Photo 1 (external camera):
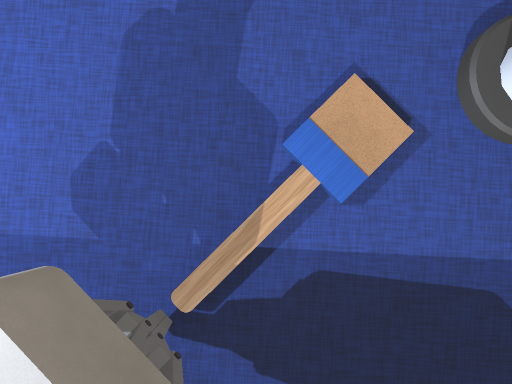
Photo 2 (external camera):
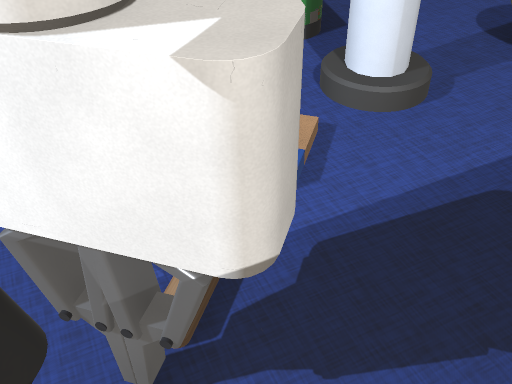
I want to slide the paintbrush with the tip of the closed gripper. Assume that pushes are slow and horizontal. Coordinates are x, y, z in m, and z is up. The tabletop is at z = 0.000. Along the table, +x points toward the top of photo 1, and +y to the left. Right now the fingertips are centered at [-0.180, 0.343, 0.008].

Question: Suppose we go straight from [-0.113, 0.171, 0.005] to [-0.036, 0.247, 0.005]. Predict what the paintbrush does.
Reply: It slides, and turns counterclockwise by about 30° (seen from above).
